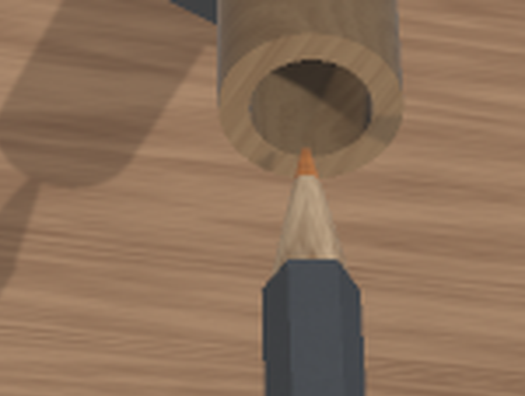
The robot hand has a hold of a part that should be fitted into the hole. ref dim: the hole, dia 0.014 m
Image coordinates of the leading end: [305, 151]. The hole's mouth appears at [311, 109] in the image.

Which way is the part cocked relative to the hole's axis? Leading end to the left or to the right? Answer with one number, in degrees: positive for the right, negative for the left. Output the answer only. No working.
-0.4
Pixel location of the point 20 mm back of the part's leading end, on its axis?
[311, 291]
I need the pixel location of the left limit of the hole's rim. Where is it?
[249, 111]
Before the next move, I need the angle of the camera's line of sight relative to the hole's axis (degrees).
43.3
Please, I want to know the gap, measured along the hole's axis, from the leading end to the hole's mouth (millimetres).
6.1
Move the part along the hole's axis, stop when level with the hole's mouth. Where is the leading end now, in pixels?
[304, 111]
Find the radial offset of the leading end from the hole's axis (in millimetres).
0.8
